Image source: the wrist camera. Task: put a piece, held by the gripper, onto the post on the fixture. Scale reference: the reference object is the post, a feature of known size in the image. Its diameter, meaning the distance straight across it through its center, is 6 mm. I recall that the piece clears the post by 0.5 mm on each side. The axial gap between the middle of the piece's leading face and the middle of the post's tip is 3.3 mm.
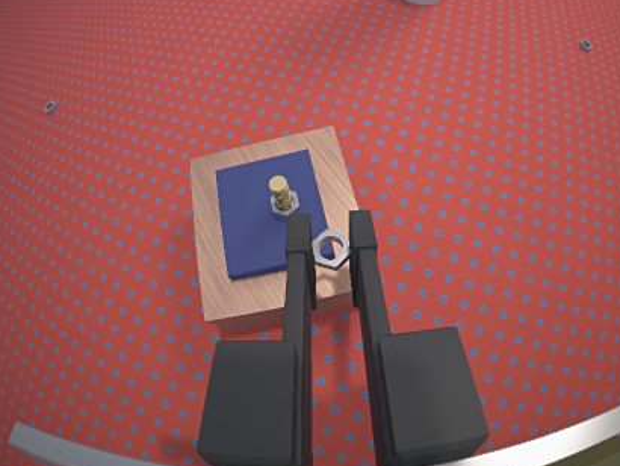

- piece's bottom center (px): (332, 253)

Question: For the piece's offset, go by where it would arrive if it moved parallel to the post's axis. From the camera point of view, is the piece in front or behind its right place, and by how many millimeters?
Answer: In front, 28.3 mm

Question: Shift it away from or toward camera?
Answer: Away
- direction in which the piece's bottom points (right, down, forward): [0.08, 0.48, 0.87]
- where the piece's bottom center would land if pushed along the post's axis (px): (332, 256)
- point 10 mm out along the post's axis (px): (272, 167)
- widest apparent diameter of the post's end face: 18 px
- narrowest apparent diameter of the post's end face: 15 px
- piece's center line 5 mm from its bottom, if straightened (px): (331, 247)

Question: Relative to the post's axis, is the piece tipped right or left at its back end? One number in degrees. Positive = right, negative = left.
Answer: -2
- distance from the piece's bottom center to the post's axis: 30.0 mm
